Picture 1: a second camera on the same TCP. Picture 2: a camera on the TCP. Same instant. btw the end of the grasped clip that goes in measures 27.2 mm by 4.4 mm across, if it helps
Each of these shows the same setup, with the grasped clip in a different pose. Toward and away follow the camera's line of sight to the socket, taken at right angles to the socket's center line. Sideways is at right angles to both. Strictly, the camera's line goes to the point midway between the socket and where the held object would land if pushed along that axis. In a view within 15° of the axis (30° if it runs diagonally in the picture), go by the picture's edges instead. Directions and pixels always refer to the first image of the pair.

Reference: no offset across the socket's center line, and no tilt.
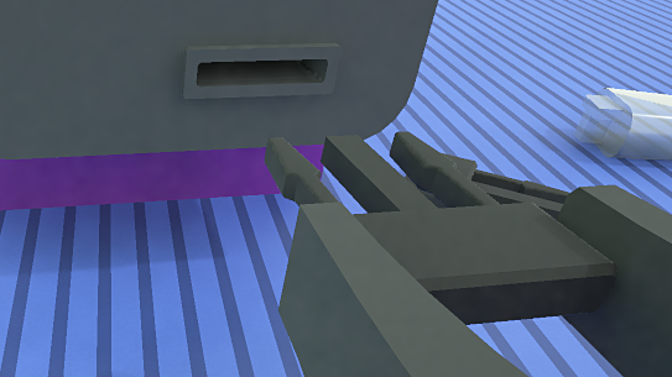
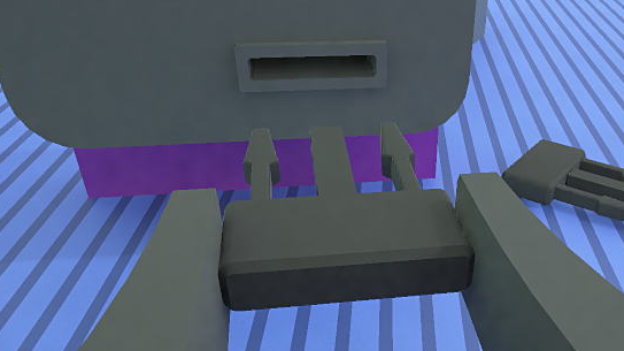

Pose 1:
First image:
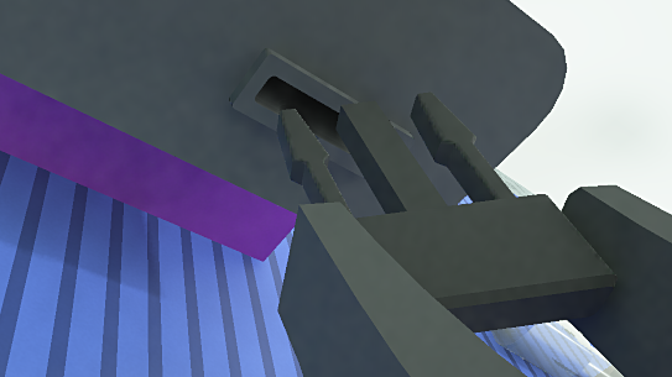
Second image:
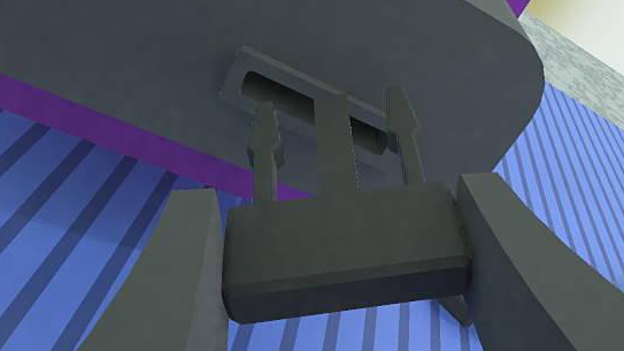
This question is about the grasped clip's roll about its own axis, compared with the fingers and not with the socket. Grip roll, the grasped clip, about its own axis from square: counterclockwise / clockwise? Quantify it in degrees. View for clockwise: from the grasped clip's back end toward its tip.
6.6 degrees counterclockwise

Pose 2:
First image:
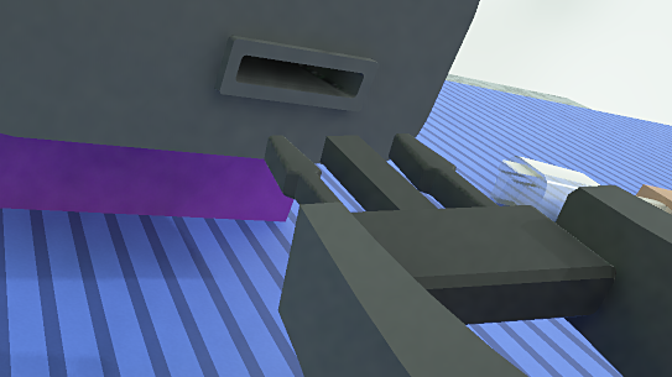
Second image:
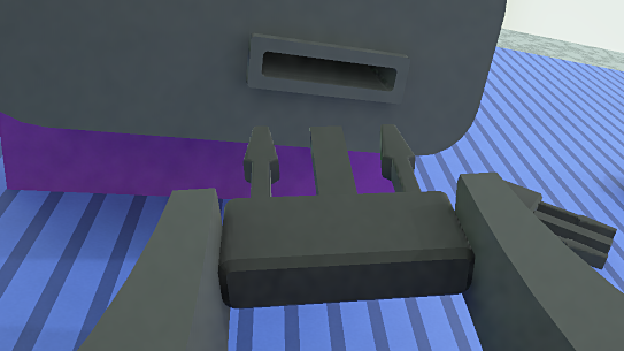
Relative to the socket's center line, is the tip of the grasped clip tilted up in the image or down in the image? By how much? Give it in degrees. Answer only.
5.1 degrees up
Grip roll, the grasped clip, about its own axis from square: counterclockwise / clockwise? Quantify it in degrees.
1.6 degrees clockwise

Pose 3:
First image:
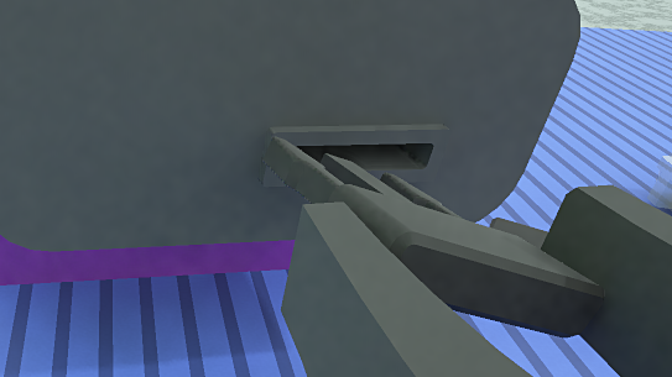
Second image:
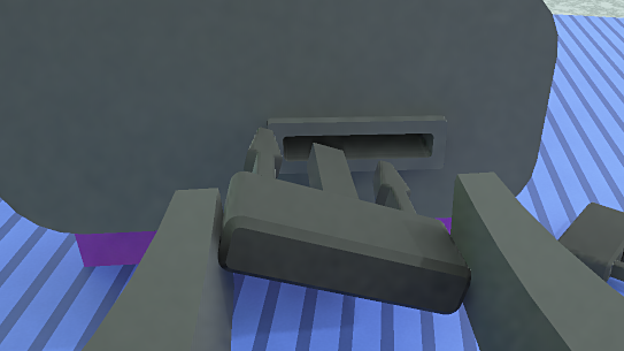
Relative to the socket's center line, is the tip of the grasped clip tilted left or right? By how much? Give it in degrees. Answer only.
5.7 degrees left
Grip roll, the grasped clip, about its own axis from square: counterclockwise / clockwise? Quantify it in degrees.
19.0 degrees clockwise
